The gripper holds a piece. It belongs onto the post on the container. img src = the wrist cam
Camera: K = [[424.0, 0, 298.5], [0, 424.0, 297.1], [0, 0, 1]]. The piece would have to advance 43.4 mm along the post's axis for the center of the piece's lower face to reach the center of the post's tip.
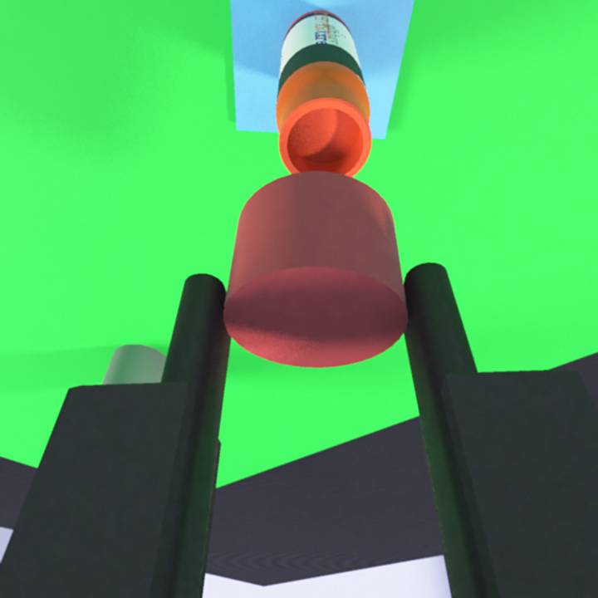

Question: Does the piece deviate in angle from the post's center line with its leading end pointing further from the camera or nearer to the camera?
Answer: Nearer
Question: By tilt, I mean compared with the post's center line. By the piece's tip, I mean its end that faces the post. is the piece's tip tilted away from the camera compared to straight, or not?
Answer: no
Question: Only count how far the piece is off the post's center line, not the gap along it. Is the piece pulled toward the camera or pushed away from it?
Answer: pulled
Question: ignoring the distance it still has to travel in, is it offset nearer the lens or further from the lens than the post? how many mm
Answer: nearer the lens, 1 mm
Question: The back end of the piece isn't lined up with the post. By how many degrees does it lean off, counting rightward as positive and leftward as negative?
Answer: -1.9°
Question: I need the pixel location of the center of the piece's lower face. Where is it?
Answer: [315, 234]
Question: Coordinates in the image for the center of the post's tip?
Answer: [325, 146]
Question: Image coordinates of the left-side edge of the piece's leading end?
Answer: [239, 237]
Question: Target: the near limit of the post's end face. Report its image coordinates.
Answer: [323, 100]
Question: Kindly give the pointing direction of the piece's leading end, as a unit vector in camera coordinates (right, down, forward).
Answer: [0.03, -0.81, 0.59]
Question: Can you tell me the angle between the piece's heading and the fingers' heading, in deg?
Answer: 4.1°
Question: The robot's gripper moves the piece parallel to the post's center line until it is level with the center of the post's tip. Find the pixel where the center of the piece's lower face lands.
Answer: [312, 143]
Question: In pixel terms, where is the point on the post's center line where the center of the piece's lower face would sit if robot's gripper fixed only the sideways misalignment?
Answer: [331, 238]
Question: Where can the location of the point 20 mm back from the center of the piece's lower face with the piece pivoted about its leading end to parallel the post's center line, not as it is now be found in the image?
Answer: [317, 299]
